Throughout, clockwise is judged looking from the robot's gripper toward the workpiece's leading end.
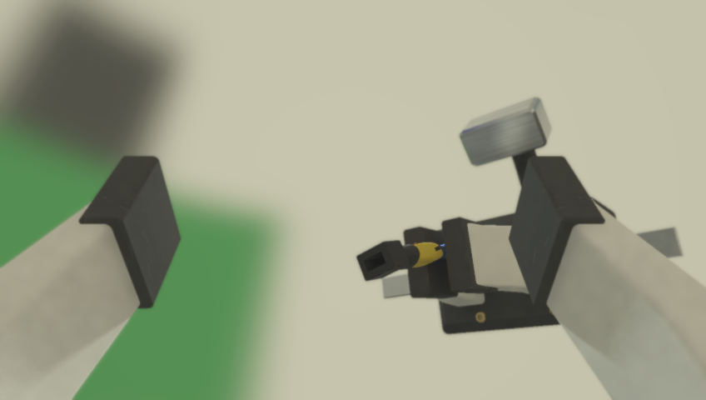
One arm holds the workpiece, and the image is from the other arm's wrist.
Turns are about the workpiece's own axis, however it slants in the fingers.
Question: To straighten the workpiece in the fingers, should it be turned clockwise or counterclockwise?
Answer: counterclockwise
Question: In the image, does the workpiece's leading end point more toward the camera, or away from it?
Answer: toward
